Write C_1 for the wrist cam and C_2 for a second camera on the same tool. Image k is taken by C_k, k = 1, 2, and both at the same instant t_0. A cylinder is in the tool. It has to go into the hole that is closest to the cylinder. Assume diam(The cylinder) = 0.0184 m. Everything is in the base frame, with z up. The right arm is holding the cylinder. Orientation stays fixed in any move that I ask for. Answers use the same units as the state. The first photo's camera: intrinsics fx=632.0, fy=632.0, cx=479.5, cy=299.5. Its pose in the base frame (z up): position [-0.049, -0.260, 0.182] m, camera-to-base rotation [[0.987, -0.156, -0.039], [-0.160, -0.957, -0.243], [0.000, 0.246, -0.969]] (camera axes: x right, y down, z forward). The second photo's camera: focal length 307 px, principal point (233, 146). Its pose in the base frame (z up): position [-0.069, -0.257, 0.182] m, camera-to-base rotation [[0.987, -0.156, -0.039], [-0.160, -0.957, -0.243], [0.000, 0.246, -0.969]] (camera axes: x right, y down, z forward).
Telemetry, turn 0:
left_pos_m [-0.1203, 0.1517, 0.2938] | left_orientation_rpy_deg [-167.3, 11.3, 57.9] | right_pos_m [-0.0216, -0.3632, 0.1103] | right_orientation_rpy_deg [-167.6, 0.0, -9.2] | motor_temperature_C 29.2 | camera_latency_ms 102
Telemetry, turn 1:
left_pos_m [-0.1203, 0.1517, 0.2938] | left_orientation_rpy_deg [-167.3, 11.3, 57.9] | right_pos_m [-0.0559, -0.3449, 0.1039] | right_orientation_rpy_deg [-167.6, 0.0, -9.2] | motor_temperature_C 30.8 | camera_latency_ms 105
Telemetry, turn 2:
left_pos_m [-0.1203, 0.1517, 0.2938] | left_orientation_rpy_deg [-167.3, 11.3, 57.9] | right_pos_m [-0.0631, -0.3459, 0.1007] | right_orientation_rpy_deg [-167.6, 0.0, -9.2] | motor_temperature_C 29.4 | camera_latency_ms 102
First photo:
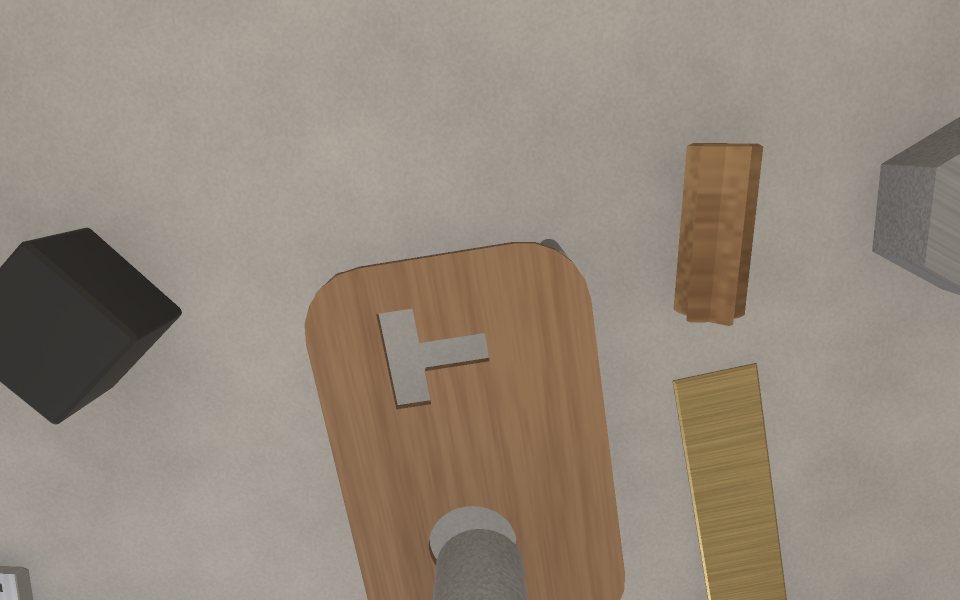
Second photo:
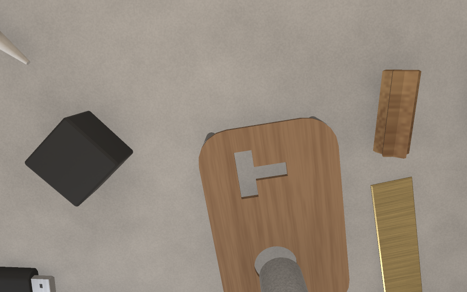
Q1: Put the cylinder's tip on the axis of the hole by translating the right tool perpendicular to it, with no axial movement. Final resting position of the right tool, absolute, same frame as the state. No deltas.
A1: [-0.0642, -0.3432, 0.1007]
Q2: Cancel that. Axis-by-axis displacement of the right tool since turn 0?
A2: [-0.0415, 0.0173, -0.0096]
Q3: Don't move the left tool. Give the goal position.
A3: [-0.1203, 0.1517, 0.2938]
